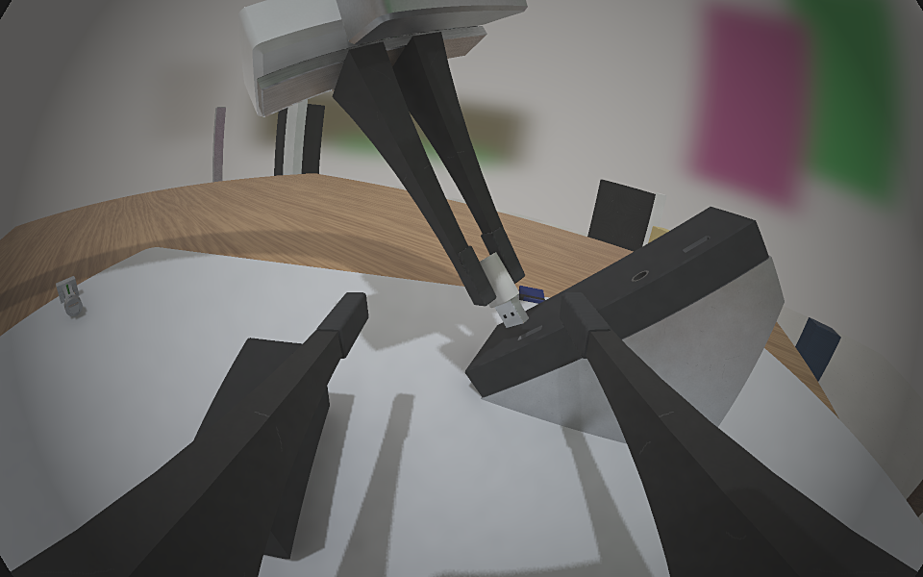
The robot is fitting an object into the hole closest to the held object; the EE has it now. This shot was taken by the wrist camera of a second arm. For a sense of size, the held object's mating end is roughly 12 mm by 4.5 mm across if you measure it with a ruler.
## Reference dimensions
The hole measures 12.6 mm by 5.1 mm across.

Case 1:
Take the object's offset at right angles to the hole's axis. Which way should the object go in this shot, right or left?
It should go right.
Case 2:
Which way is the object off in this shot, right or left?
It's off to the left.
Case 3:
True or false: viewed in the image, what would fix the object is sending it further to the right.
True
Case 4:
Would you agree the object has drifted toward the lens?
No
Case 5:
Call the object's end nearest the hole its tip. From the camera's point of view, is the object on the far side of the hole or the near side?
The far side
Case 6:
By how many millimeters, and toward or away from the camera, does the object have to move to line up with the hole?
3.1 mm toward the camera.
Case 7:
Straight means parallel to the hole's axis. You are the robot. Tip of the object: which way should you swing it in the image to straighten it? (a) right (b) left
a
